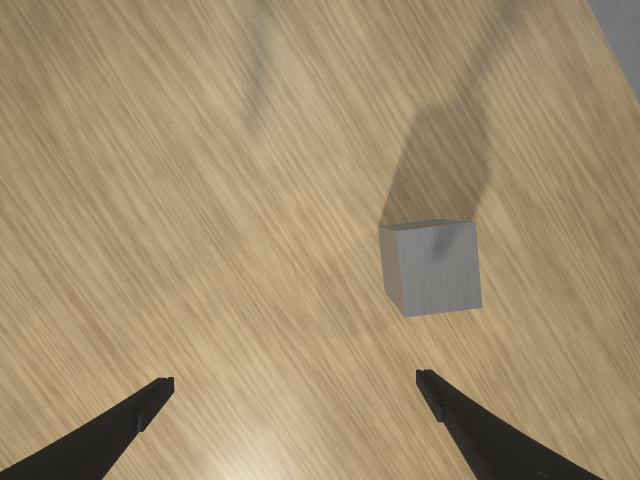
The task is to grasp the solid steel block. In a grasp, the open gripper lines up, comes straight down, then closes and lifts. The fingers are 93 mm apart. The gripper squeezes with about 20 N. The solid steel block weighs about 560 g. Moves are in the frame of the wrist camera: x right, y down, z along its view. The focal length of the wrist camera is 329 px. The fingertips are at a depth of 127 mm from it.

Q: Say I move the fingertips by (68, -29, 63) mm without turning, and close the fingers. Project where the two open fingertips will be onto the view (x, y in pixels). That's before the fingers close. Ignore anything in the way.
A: (340, 285) and (501, 281)

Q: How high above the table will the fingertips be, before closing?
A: 12 mm

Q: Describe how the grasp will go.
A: It's held firmly, and lifts cleanly.
